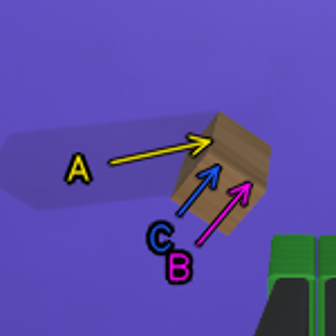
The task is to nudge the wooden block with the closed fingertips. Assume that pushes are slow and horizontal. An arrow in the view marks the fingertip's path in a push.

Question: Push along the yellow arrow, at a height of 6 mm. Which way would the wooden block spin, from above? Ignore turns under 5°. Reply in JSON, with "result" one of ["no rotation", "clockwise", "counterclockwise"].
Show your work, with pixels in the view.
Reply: The push goes from (111, 162) to (208, 141).
In the view, it goes mostly right.
The center of mass is at (223, 171). Projected to the push's height, it's at (226, 157).
The push's line passes above the center of mass.
Pushing right, above the center of mass, turns it clockwise.
Answer: {"result": "clockwise"}
